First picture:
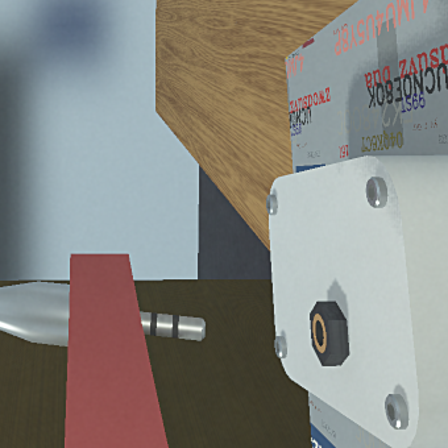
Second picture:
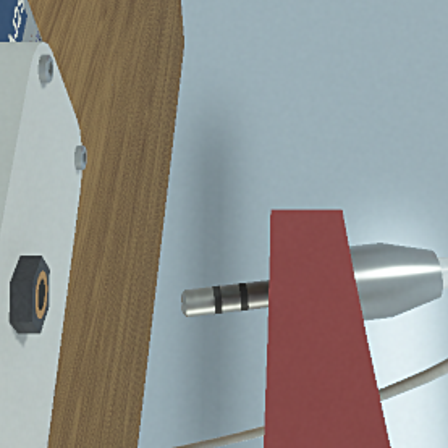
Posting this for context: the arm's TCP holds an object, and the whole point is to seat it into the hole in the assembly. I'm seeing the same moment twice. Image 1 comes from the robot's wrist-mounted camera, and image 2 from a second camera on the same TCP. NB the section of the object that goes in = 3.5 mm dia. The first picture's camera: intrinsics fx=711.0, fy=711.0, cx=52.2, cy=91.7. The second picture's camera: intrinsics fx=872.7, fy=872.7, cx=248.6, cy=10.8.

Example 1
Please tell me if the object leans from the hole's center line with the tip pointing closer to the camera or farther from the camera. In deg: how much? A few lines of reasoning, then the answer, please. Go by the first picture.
If it were straight, the object would be seen about 80° from end-on
It's seen about 87° from end-on
Its tail end leans 87 - 80 = 7° farther from the camera, so its tip points closer to the camera
Answer: closer, 7 degrees
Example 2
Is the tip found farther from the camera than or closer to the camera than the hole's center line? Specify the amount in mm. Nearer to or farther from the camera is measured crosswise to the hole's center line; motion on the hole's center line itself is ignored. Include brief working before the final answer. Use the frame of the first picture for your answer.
The first picture: tip at x=204, y=329, hole at x=319, y=333
The second picture: tip at x=181, y=304, hole at x=41, y=294
Let g be the gap along the axis, d the offset away from the first picture's camera, and s the offset downward in the first picture
s ≈ -0.6 mm
In the first picture it looks 17.5 mm out along the axis: 0.95 g + 0.31 d = 17.5
In the second picture it looks 1.3 mm across the axis (down is positive): -0.98 d - 0.18 s = 1.3
Solving: g = 18.8 mm, d = -1.2 mm
Answer: closer, 1.2 mm
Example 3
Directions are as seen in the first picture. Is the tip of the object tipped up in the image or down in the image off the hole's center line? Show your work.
Tip at x=204, y=329
30 mm back along its center line: x=24, y=310
If it were straight, that would be at x=19, y=330
The difference has a component of 20.3 px up in the image
At about 6.31 px/mm, that's 20.3 / 6.31 = 3.2 mm
Its tail end leans asin(3.2 / 30) = 6° that way, so its tip points down in the image
Answer: down
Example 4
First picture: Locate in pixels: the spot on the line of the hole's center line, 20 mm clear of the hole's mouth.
x=196, y=333
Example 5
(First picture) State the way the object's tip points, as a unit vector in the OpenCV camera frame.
[0.98, 0.05, -0.18]
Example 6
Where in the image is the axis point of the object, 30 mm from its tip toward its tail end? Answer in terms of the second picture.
x=399, y=278
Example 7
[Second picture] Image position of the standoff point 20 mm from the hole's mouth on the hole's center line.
x=190, y=294
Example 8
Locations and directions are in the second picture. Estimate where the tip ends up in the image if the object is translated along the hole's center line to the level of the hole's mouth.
x=41, y=304
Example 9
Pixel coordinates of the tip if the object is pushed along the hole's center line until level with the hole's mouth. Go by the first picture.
x=321, y=329
